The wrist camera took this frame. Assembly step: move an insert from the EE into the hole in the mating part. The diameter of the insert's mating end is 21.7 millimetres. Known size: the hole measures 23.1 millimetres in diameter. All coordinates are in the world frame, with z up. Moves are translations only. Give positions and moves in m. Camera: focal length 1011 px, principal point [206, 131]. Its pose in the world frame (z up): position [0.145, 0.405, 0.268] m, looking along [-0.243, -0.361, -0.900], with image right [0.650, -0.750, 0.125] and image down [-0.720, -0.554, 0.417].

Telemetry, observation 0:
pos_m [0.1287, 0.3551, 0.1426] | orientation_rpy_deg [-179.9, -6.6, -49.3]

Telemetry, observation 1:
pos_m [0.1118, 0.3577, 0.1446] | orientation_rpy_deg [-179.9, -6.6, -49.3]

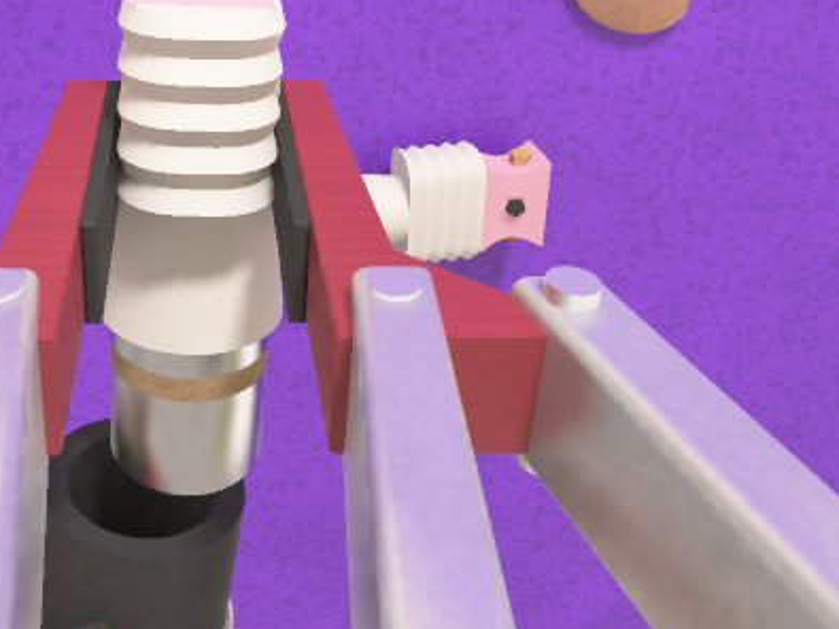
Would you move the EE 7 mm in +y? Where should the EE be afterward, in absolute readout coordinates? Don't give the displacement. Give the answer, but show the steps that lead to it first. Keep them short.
Now at [0.1118, 0.3577, 0.1446]
Move by [0.0000, 0.0070, 0.0000]
x: 0.1118 + 0.0000 = 0.1118
y: 0.3577 + 0.0070 = 0.3647
z: 0.1446 + 0.0000 = 0.1446
=> [0.1118, 0.3647, 0.1446]

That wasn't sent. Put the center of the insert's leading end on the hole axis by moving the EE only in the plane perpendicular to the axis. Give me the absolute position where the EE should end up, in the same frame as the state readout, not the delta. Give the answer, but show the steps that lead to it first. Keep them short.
Now at [0.1118, 0.3577, 0.1446]
Move by [-0.0029, 0.0039, -0.0049]
x: 0.1118 - 0.0029 = 0.1089
y: 0.3577 + 0.0039 = 0.3616
z: 0.1446 - 0.0049 = 0.1397
=> [0.1089, 0.3616, 0.1397]
